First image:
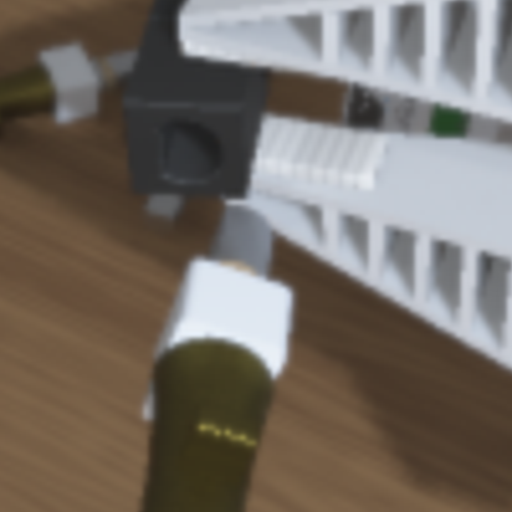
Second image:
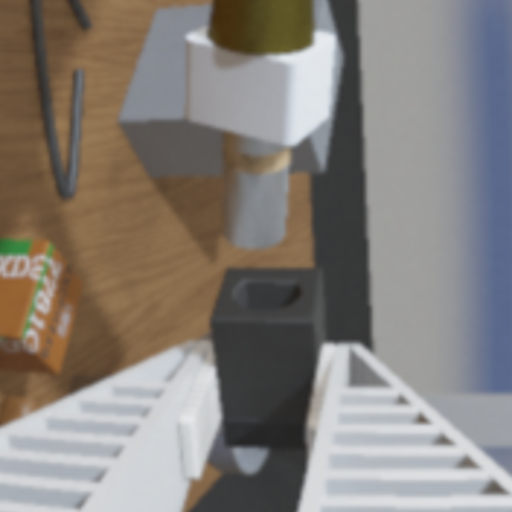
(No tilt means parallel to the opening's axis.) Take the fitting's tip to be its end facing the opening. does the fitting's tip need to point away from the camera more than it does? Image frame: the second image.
no
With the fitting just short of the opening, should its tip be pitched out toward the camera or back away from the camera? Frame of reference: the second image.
Out toward the camera
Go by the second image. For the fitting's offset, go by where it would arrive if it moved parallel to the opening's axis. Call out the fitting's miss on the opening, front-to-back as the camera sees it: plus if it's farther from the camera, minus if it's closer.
-8 mm
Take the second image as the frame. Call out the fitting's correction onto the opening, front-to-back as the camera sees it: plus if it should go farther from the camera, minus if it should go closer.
+8 mm
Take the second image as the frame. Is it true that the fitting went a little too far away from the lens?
No
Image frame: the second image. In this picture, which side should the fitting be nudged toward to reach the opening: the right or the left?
It should be nudged toward the right.
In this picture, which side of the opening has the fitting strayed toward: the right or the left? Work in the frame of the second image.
It has strayed toward the left.
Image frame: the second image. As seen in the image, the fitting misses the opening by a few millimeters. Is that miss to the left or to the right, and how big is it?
To the left, 1 mm
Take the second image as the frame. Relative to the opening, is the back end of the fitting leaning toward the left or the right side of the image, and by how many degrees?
Toward the right side, 5 degrees
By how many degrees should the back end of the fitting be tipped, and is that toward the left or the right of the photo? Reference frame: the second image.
5°, toward the left.
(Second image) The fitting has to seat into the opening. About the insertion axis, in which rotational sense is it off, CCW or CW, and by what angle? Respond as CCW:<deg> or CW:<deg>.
CW:20
